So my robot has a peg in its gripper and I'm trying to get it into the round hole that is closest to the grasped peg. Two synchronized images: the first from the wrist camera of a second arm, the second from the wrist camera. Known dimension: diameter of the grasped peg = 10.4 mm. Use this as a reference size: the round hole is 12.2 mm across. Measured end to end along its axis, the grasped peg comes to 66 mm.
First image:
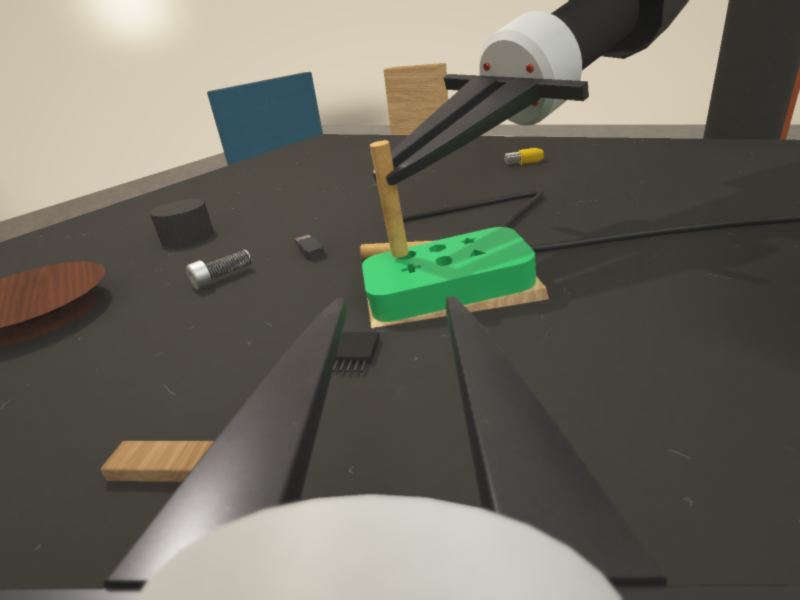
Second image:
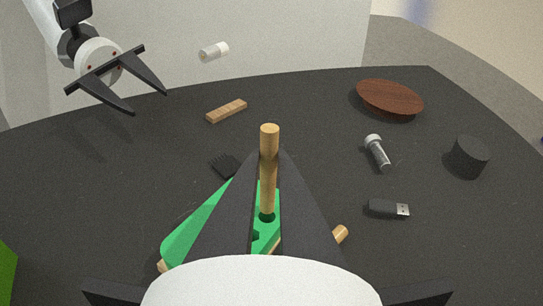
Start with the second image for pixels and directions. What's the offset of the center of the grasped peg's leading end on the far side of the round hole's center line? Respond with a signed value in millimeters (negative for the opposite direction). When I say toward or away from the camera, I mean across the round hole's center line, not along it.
+4.6

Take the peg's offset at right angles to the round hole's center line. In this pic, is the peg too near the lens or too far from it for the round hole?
Too far

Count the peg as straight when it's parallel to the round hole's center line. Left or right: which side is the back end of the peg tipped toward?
Left

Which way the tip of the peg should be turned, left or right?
It should be turned to the left.
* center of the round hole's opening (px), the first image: (406, 255)
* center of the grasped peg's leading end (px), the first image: (400, 253)
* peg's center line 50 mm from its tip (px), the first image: (384, 172)
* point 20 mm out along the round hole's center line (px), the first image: (400, 224)
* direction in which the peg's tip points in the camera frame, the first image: [0.17, 0.84, 0.52]
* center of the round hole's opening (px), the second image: (266, 216)
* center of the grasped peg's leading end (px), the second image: (267, 208)
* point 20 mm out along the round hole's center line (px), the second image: (268, 196)
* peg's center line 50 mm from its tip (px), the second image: (268, 151)
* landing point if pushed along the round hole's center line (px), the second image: (266, 211)
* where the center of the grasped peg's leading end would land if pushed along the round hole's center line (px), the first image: (401, 258)

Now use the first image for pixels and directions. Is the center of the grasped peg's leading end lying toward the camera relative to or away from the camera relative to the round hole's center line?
toward

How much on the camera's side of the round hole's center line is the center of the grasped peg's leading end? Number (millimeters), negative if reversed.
+2.7
